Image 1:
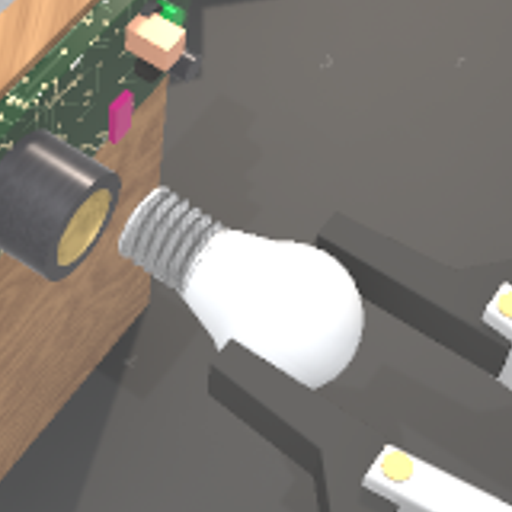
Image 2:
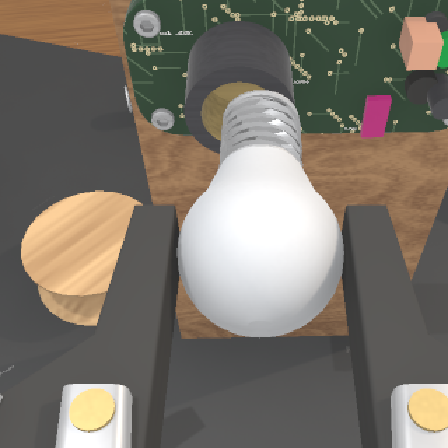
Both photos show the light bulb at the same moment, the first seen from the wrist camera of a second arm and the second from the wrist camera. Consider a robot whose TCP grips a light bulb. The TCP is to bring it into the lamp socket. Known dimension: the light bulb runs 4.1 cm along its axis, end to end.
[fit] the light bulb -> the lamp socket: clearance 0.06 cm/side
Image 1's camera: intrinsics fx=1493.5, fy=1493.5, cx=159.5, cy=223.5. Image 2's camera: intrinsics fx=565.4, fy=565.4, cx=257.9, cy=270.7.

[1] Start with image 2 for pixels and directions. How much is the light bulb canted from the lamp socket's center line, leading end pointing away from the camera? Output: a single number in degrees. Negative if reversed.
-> -2
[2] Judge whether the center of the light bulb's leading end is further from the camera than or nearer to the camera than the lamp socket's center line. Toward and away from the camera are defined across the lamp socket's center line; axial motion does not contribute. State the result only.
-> Nearer
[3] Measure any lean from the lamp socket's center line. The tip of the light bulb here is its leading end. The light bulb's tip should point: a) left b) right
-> a
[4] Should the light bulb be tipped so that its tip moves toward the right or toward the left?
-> Its tip should move toward the left.
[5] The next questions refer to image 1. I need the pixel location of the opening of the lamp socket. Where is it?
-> (83, 227)
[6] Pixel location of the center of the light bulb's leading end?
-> (141, 219)
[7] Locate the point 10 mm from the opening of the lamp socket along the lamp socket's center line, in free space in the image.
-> (131, 257)
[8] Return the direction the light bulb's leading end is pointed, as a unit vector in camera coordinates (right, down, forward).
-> [-0.80, -0.54, 0.27]
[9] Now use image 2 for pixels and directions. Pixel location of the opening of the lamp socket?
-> (240, 115)
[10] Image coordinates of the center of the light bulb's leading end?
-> (261, 120)
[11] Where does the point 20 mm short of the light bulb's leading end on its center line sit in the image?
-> (260, 206)
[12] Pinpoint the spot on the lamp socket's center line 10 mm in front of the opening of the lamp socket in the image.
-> (240, 150)
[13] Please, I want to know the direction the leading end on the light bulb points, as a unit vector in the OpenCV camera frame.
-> [0.01, -0.83, 0.56]
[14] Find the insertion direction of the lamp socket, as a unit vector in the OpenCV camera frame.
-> [-0.03, -0.81, 0.59]
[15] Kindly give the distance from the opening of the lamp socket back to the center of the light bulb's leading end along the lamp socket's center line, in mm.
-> 9.1
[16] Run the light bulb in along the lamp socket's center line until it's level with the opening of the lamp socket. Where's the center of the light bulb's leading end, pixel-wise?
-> (259, 88)
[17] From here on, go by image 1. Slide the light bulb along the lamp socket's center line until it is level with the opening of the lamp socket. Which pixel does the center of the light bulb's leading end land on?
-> (97, 192)
